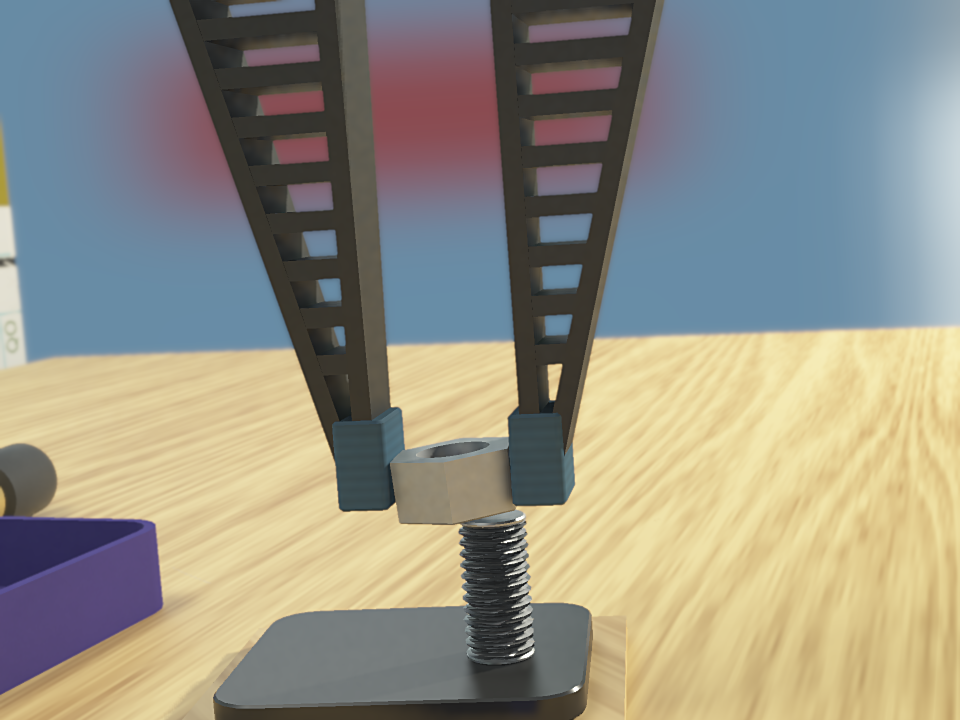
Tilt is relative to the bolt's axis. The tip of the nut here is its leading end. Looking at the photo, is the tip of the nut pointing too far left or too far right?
It's pointing too far right.
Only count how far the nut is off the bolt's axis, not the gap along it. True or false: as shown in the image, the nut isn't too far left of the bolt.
False
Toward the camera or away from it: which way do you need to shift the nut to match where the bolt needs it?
Away
